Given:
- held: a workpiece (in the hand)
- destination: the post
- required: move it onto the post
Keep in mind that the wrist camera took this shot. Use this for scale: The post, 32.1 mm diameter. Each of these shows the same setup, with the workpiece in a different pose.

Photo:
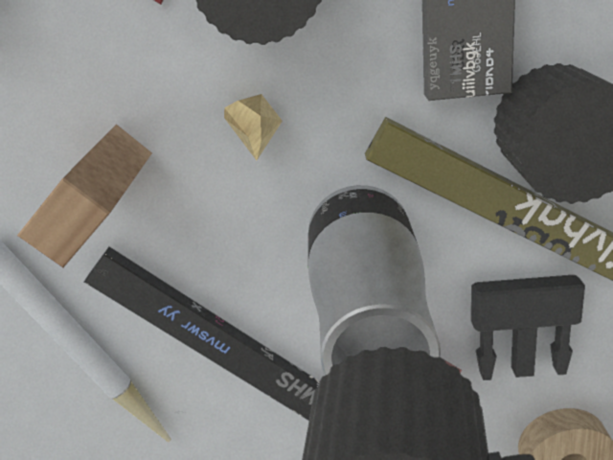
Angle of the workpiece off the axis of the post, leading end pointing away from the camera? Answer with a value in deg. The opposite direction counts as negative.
-1.9
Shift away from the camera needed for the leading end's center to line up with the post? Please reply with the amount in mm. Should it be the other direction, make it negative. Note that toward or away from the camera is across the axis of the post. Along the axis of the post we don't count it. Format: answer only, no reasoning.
1.7
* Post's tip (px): (380, 357)
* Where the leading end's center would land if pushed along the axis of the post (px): (384, 351)
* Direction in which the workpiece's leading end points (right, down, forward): [0.14, -0.47, 0.87]

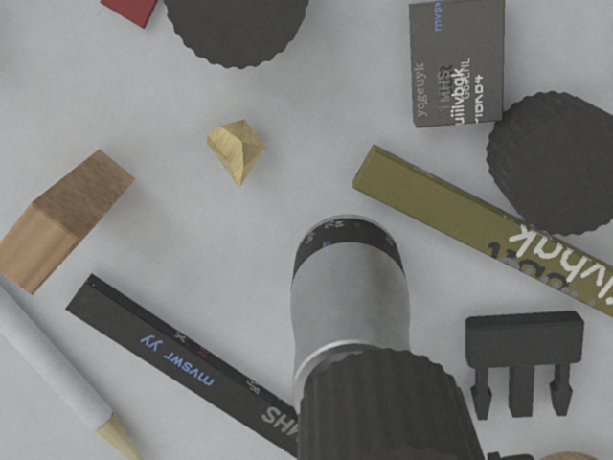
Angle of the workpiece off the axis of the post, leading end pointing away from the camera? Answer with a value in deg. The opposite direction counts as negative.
-2.7
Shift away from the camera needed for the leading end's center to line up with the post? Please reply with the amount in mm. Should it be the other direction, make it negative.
2.7
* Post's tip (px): (354, 395)
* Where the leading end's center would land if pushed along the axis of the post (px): (378, 385)
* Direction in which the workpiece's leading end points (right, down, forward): [0.00, -0.42, 0.91]

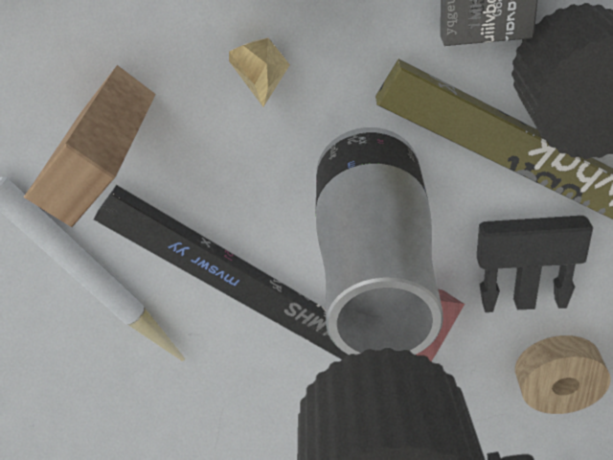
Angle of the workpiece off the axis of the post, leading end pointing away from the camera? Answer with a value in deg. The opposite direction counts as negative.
11.4
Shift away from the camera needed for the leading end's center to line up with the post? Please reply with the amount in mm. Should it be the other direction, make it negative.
2.3
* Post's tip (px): (384, 323)
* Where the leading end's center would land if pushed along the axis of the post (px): (372, 318)
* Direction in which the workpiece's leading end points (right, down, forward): [0.00, -0.42, 0.91]

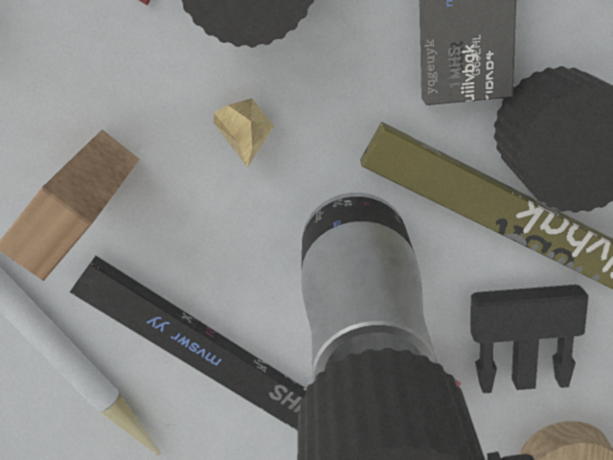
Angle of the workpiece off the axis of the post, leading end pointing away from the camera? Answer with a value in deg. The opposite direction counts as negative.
0.0
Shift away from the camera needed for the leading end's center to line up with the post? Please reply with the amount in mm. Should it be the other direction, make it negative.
0.0
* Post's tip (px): (375, 376)
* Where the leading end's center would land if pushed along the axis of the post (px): (375, 376)
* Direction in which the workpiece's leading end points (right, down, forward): [0.00, -0.42, 0.91]

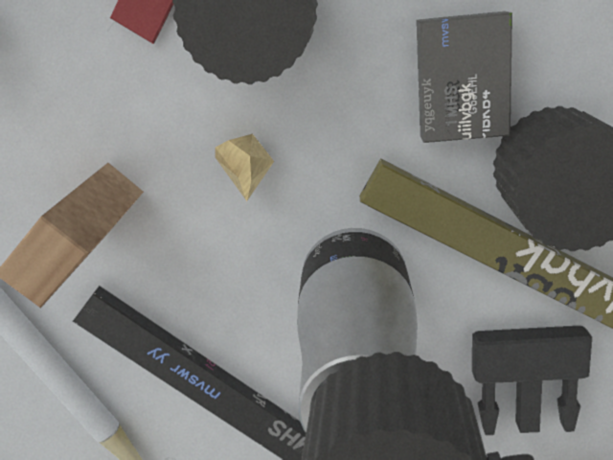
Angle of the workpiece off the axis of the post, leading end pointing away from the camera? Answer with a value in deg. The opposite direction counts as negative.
4.5
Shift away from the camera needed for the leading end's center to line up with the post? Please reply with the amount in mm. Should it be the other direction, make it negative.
3.3
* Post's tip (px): (361, 411)
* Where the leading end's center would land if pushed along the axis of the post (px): (387, 398)
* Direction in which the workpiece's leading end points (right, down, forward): [0.10, -0.29, 0.95]

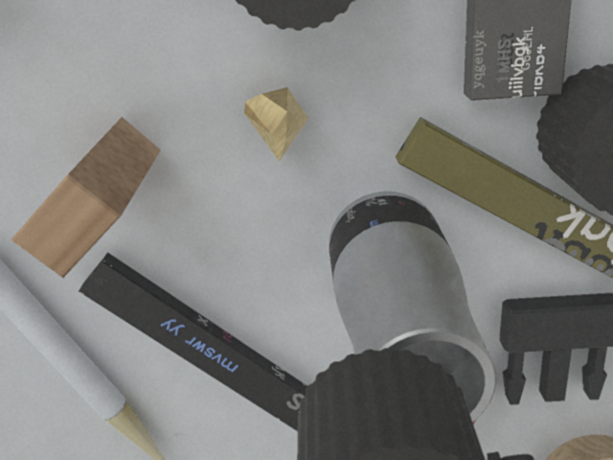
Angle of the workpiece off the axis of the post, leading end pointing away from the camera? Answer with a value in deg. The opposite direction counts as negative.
0.0
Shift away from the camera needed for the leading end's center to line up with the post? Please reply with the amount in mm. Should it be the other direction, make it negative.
-2.2
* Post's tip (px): (429, 387)
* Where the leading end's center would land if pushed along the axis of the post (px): (379, 406)
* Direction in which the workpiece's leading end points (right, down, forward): [0.00, -0.42, 0.91]

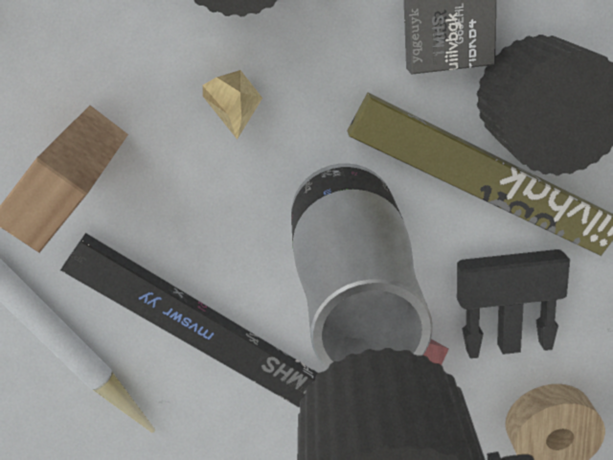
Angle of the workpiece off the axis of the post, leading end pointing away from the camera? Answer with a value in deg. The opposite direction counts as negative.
1.2
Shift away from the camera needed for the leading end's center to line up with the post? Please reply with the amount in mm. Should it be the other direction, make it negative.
-6.5
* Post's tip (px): (372, 334)
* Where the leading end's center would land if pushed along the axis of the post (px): (368, 355)
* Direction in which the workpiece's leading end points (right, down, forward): [0.00, -0.42, 0.91]

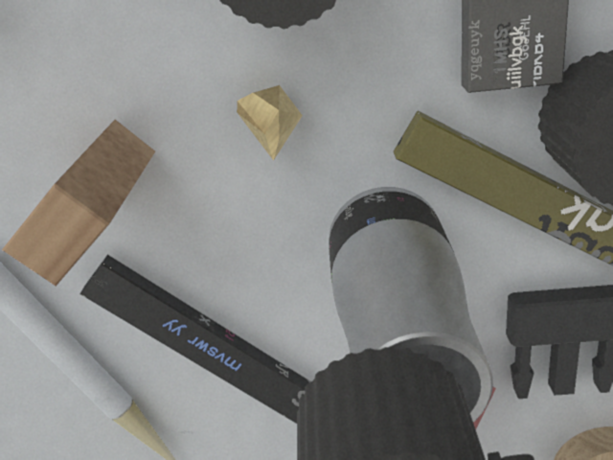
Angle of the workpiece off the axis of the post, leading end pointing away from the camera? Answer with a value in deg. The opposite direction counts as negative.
-1.9
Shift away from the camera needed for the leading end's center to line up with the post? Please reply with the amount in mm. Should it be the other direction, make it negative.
-2.7
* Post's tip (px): (423, 391)
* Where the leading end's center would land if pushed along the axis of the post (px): (380, 408)
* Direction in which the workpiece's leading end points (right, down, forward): [-0.01, -0.46, 0.89]
